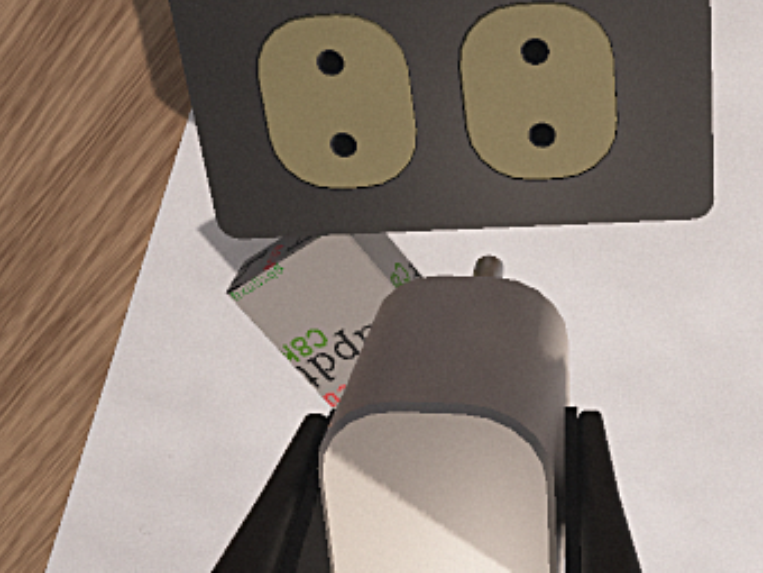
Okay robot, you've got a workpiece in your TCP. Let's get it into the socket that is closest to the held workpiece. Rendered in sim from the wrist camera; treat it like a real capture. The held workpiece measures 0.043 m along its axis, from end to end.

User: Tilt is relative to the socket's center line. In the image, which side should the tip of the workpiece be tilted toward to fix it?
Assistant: Left

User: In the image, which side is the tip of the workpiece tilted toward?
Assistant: Right

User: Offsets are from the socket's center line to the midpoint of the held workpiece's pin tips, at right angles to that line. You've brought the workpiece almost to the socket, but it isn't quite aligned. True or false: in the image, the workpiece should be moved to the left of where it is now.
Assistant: False

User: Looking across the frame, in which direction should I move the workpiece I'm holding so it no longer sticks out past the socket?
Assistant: To the right.

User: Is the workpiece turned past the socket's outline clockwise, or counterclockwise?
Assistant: clockwise

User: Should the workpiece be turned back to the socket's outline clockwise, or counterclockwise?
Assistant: counterclockwise

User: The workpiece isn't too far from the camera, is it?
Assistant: Yes, it is.
